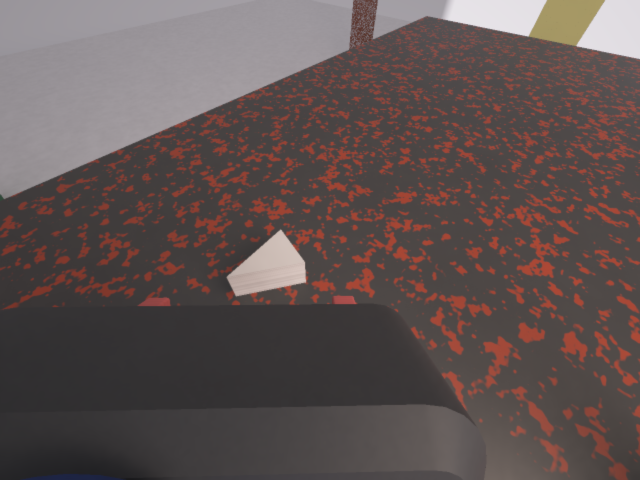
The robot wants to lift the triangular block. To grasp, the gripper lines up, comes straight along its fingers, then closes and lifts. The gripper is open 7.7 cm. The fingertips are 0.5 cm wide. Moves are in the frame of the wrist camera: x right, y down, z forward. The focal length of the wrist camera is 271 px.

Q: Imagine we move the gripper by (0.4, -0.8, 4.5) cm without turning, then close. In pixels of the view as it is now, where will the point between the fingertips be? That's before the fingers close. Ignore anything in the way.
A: (275, 274)

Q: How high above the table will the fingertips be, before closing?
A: 2.3 cm

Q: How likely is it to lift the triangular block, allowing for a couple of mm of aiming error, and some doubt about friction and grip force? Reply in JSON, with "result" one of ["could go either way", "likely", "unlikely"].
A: {"result": "could go either way"}

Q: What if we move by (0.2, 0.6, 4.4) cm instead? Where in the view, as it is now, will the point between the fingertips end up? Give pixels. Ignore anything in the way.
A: (271, 296)

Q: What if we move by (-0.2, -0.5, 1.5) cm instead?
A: (254, 287)

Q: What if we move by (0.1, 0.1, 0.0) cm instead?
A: (253, 306)

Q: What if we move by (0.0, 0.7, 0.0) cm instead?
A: (251, 318)

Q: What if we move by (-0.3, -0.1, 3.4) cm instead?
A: (261, 288)

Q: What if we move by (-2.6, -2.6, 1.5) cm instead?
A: (209, 249)

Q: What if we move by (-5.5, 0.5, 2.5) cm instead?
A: (166, 301)
